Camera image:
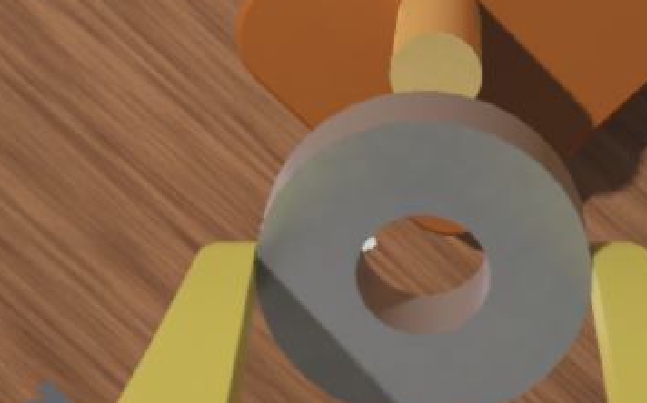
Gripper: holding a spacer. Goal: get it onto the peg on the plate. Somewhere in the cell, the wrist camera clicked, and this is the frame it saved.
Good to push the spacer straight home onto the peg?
Yes. It's lined up and straight, so slide it straight on.
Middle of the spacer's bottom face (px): [424, 238]
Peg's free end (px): [435, 75]
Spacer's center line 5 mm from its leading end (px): [423, 263]
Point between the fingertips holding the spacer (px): [423, 257]
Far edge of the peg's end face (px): [433, 118]
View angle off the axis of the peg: 21.2°
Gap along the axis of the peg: 44 mm
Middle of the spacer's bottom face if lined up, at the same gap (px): [426, 235]
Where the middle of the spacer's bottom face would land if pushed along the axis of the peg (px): [434, 77]
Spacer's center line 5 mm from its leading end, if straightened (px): [423, 262]
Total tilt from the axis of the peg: 1.6°
